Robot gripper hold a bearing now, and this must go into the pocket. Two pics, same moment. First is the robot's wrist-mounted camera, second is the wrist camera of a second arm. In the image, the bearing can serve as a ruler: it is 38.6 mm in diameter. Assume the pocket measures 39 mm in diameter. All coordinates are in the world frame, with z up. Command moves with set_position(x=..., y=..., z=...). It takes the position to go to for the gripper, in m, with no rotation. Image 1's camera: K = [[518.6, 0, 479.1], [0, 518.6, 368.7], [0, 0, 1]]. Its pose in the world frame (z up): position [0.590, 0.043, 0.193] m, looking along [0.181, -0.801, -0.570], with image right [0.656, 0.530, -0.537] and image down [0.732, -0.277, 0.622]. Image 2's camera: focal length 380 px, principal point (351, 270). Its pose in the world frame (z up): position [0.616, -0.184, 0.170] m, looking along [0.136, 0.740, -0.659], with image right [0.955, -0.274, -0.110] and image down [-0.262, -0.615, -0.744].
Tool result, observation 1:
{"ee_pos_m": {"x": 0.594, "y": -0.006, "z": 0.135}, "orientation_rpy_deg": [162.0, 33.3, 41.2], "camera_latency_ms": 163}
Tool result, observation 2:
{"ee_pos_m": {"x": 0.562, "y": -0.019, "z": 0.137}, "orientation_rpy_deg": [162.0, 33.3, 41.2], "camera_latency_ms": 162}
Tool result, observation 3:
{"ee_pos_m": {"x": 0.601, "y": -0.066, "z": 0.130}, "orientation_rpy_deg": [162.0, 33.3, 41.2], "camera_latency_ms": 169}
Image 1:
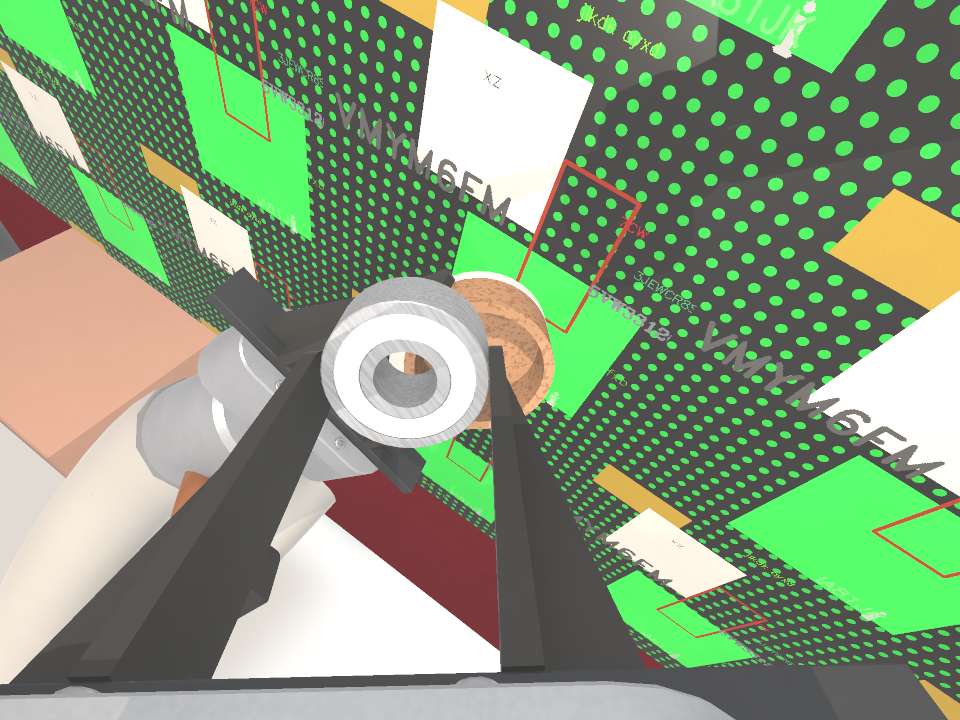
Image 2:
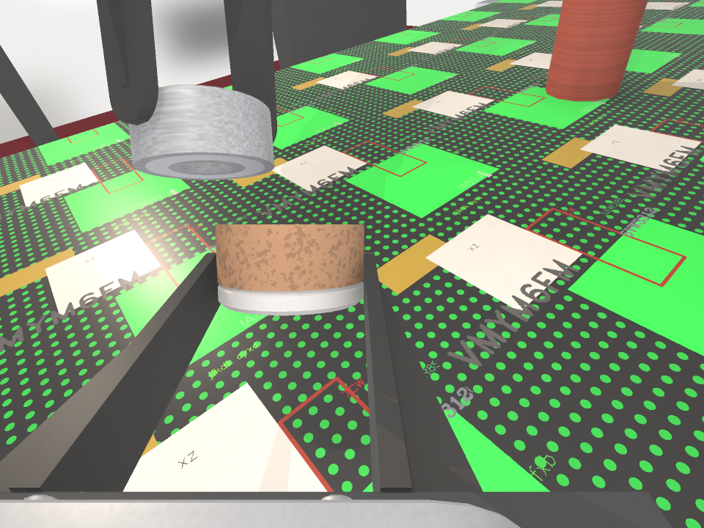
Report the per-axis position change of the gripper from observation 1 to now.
{"x": 0.007, "y": -0.060, "z": -0.005}

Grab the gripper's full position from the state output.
{"x": 0.601, "y": -0.066, "z": 0.130}

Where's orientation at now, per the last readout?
[162.0, 33.3, 41.2]
